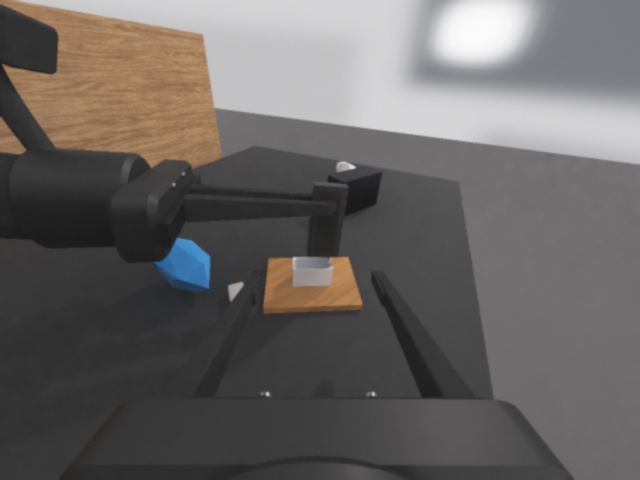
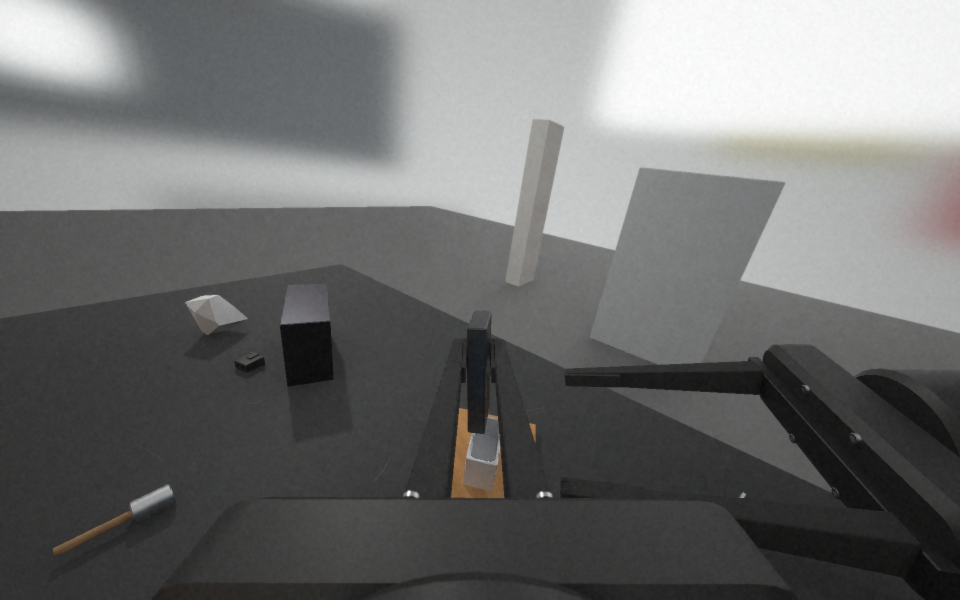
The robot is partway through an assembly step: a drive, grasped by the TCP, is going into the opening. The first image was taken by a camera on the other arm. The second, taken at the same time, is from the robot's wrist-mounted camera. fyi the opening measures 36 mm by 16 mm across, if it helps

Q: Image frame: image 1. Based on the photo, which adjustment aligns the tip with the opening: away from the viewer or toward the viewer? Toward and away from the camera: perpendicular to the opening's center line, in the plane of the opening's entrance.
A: Toward

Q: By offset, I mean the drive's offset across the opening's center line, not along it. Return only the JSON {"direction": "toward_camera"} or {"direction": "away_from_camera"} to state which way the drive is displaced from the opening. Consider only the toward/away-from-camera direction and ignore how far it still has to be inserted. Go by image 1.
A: {"direction": "away_from_camera"}

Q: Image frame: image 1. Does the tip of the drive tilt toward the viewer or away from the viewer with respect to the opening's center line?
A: Toward

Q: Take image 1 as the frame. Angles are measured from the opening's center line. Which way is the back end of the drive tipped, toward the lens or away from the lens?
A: Away from the lens

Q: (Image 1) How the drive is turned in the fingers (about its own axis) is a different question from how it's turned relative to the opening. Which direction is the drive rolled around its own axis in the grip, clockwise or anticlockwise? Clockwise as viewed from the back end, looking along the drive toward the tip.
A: Clockwise

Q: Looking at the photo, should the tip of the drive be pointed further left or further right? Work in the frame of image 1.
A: It should be pointed further right.

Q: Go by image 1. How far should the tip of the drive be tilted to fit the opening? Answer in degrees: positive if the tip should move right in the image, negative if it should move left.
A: +3°

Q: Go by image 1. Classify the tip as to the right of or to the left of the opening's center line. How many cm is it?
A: Right, 0.95 cm
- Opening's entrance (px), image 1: (312, 263)
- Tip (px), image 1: (322, 254)
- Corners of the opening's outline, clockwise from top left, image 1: (294, 258), (328, 257), (330, 267), (294, 268)
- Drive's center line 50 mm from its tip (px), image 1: (327, 209)
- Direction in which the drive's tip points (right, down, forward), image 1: [-0.11, 0.89, 0.44]
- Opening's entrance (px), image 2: (486, 437)
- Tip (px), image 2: (479, 418)
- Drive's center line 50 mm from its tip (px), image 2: (479, 353)
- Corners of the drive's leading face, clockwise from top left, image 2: (475, 404), (488, 405), (483, 434), (468, 432)
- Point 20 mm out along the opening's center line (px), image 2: (490, 413)
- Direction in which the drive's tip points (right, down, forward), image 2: [-0.01, 0.95, 0.30]
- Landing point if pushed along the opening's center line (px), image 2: (478, 423)
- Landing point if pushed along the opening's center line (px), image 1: (321, 258)

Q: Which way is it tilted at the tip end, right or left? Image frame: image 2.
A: right

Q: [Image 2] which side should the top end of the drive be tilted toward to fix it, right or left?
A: right
